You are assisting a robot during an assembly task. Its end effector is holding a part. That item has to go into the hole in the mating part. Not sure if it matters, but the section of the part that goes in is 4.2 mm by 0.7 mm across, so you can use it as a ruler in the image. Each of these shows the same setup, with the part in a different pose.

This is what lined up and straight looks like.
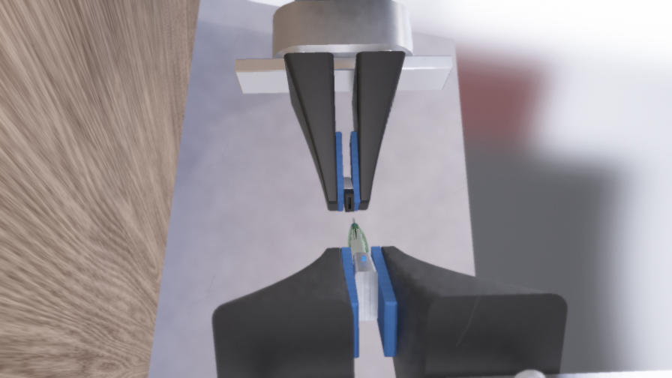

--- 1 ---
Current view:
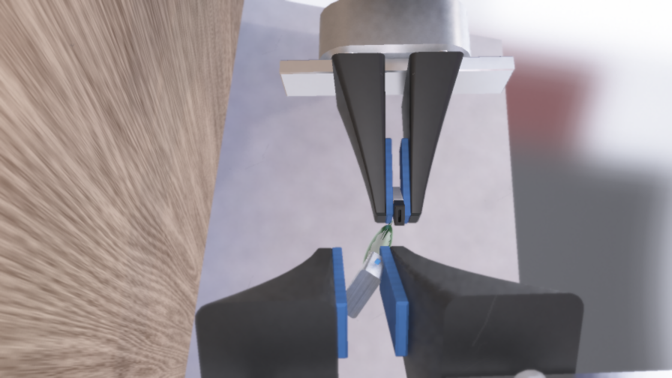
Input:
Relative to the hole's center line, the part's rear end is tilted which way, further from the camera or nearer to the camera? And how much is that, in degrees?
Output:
nearer, 3 degrees

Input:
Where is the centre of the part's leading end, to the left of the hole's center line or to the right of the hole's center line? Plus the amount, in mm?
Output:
left, 3.9 mm

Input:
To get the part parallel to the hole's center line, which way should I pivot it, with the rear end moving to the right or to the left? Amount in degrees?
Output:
right, 11 degrees
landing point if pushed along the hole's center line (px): (387, 215)

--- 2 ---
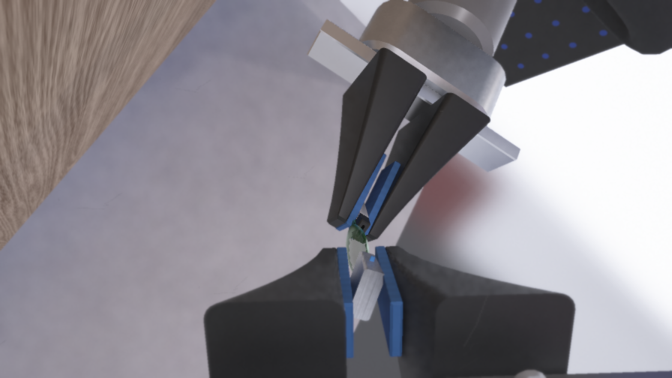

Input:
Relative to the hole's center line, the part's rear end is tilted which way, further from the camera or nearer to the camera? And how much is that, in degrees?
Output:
nearer, 1 degree

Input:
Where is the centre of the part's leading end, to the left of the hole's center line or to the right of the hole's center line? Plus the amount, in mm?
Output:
left, 2.2 mm

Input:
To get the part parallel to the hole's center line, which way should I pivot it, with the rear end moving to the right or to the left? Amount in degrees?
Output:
left, 1 degree
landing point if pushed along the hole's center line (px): (352, 225)

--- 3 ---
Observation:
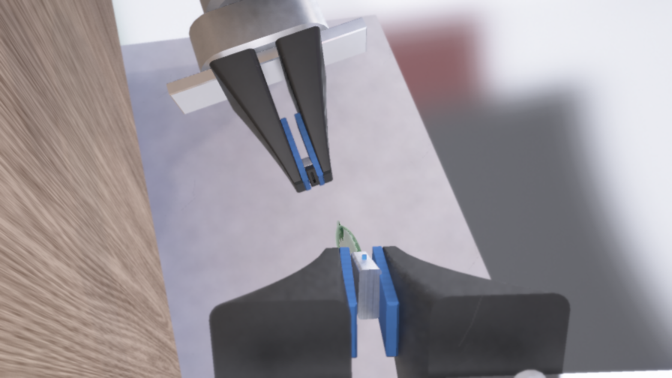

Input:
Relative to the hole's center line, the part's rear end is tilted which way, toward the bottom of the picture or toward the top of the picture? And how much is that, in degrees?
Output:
down, 1 degree

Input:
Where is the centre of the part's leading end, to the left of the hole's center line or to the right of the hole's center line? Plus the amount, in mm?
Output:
right, 4.0 mm

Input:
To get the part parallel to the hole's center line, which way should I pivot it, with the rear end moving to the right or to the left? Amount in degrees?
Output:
0 degrees
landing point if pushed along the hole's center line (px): (324, 199)

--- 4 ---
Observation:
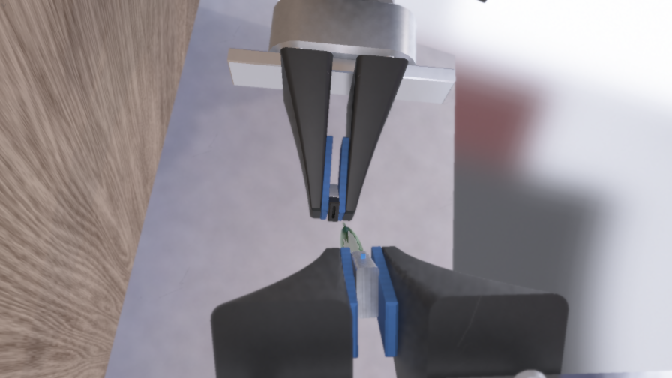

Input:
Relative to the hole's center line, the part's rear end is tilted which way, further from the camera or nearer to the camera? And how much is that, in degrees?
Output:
nearer, 2 degrees

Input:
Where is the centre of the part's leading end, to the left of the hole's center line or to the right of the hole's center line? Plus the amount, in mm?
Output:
right, 2.6 mm

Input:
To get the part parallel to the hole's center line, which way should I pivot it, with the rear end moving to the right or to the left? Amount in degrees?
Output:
left, 4 degrees
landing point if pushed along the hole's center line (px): (342, 216)

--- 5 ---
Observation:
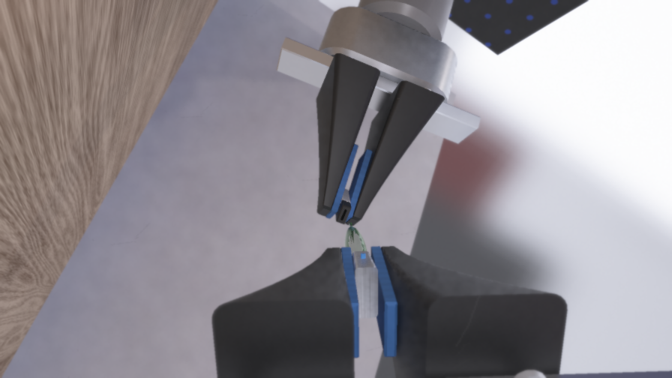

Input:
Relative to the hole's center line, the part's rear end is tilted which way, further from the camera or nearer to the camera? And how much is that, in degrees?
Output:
nearer, 3 degrees

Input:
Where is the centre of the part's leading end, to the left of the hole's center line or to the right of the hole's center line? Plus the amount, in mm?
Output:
right, 1.5 mm

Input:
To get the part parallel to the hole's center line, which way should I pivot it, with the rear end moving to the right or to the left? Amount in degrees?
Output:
left, 2 degrees
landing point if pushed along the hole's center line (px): (346, 206)

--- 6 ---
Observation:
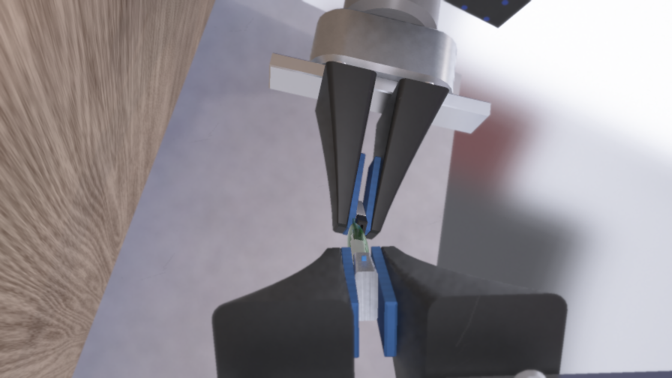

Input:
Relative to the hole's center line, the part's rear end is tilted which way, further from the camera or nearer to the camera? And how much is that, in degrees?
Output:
0 degrees

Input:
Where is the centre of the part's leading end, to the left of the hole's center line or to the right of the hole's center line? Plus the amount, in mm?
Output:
left, 1.8 mm

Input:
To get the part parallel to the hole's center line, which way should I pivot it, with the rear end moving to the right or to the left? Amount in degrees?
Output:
0 degrees
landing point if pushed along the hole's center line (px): (351, 212)

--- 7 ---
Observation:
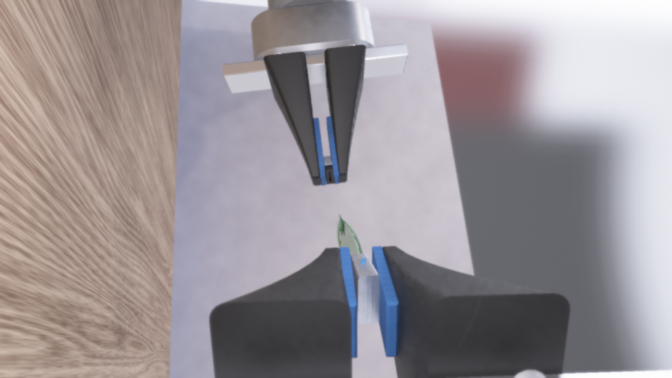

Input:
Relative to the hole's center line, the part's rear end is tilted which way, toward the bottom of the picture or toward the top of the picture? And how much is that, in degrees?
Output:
down, 2 degrees

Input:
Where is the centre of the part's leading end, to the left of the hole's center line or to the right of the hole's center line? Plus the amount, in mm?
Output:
right, 0.3 mm

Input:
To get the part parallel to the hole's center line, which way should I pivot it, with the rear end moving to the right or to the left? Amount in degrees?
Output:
left, 4 degrees
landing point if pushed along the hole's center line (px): (330, 173)
